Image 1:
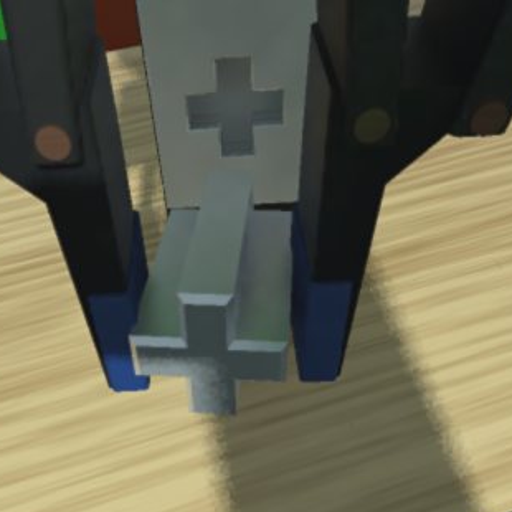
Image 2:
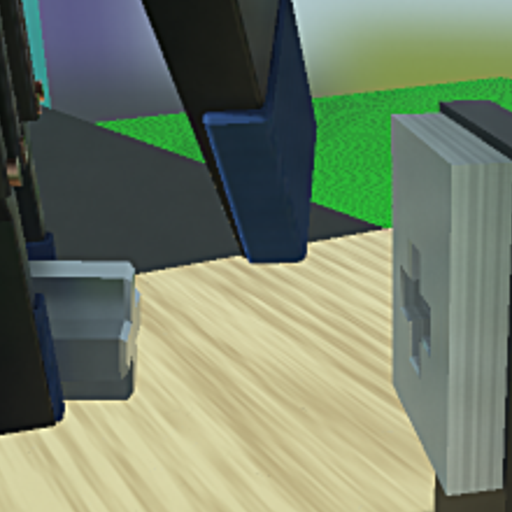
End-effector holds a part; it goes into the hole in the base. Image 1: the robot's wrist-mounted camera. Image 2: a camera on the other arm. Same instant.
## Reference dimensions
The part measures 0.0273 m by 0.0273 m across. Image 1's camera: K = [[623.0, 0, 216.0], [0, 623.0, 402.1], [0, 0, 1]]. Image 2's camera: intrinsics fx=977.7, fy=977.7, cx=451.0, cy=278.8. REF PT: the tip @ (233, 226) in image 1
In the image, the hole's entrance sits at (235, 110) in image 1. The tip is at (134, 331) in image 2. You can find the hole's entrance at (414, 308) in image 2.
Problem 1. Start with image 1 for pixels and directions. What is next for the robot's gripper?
Tilt the part's back end 5° to the right and 4° further from the camera, pivoting on its tip. Then slide it straight in.

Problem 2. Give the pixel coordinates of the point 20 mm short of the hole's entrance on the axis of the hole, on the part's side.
(234, 143)

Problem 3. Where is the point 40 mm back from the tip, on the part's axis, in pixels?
(213, 336)

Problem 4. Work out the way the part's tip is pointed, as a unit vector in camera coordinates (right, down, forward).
[0.11, -0.70, 0.70]

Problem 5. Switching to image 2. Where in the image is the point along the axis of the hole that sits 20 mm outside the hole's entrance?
(325, 315)

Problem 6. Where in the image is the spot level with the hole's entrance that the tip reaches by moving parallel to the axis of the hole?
(414, 308)

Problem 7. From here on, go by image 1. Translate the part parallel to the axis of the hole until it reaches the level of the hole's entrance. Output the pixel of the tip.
(235, 110)

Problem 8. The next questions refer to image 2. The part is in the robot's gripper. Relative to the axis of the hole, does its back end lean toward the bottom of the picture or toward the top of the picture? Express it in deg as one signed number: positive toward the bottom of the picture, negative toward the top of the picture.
-5

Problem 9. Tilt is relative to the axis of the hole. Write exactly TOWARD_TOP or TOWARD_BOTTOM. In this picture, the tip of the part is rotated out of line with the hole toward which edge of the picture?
TOWARD_BOTTOM

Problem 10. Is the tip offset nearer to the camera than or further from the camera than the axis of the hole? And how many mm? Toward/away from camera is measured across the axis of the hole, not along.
0 mm
